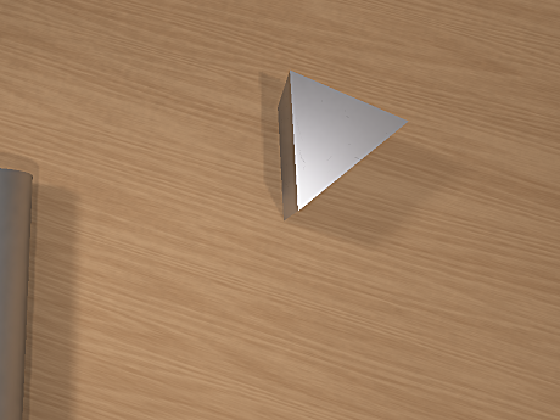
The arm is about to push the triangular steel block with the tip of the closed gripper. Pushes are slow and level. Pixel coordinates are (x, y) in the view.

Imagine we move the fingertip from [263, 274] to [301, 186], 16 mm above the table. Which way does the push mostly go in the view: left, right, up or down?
up

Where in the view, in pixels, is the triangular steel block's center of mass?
[320, 146]

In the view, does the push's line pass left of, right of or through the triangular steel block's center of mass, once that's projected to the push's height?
Through it

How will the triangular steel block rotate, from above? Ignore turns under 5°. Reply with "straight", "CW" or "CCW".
straight
